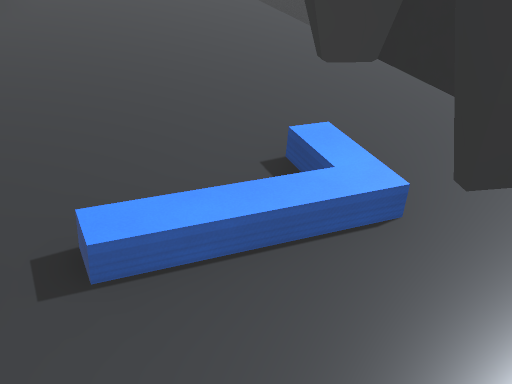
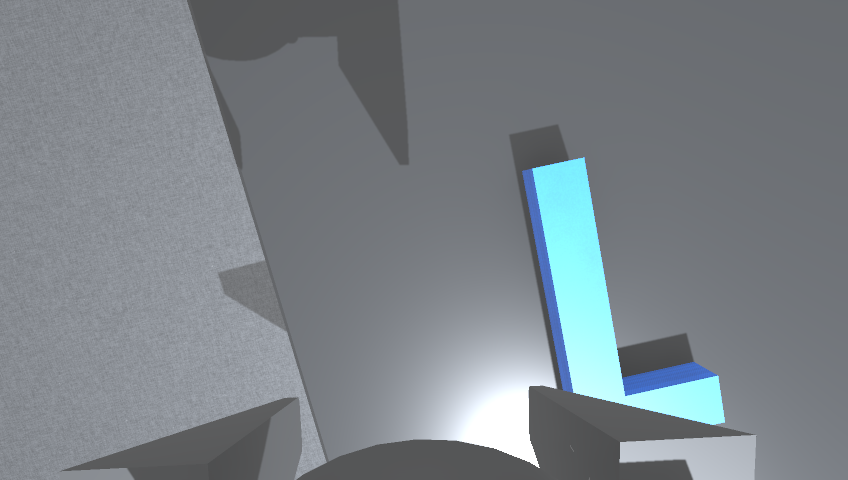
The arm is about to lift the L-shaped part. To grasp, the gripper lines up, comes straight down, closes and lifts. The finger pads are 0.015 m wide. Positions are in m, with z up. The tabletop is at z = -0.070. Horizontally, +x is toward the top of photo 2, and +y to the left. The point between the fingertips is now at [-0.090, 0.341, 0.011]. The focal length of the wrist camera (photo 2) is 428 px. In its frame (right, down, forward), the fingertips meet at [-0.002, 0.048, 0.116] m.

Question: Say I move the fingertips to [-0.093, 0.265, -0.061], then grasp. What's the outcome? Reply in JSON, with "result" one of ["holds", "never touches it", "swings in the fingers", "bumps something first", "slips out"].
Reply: {"result": "holds"}
